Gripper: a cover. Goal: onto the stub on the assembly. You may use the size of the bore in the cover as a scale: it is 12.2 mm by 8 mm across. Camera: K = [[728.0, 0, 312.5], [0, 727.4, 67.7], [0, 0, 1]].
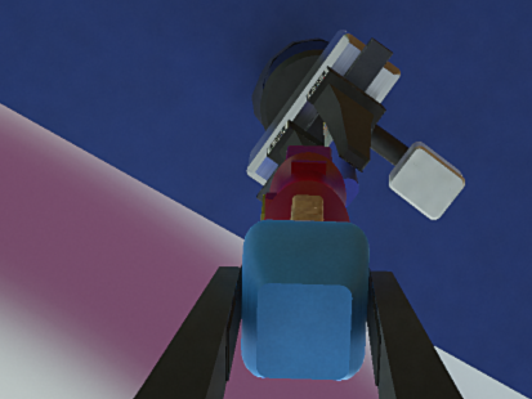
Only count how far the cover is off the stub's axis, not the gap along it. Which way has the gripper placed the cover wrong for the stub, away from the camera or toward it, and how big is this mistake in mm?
Toward the camera, 8.0 mm.
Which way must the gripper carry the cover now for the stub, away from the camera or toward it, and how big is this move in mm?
Away from the camera, 8.0 mm.
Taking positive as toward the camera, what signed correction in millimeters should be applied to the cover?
-8.0 mm
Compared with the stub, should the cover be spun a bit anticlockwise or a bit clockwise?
clockwise
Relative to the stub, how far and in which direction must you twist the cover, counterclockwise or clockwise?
Twist it 34° clockwise.
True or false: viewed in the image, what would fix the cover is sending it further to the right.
True
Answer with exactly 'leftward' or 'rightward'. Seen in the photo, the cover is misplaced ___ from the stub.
leftward
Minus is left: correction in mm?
11.1 mm
